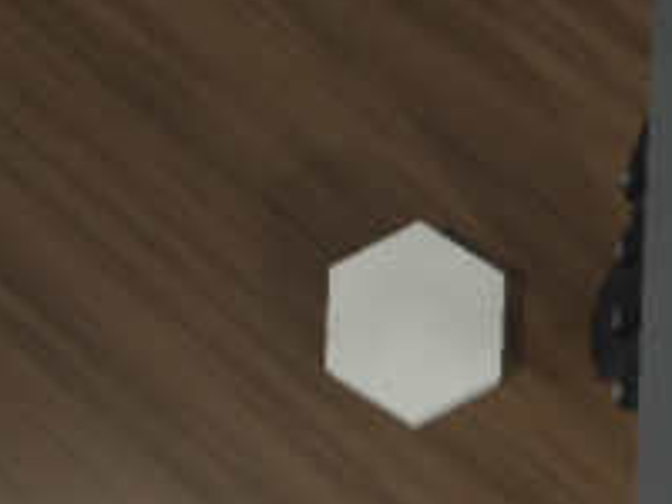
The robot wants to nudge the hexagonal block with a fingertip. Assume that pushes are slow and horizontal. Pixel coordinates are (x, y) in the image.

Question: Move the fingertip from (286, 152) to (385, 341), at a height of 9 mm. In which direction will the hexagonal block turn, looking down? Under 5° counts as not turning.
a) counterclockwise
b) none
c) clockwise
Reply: a
